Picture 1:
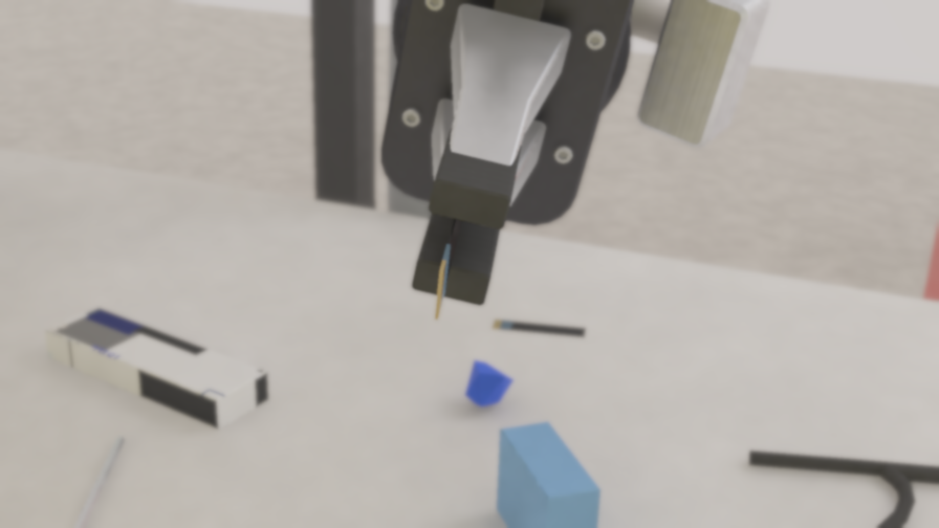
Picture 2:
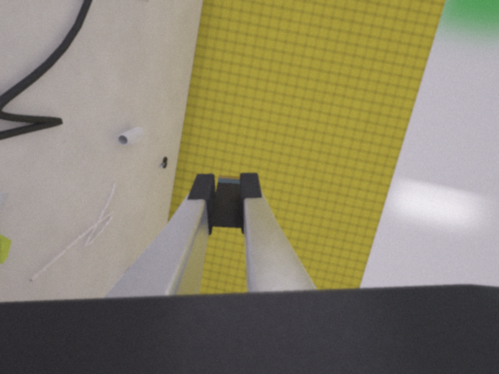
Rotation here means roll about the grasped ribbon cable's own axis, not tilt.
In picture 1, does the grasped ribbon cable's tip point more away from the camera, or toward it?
toward
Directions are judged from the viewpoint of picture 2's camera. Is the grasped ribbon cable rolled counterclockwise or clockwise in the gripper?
clockwise
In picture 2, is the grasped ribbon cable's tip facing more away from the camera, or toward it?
away
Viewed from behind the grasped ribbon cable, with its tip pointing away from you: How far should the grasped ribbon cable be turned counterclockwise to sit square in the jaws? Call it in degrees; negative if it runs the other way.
6
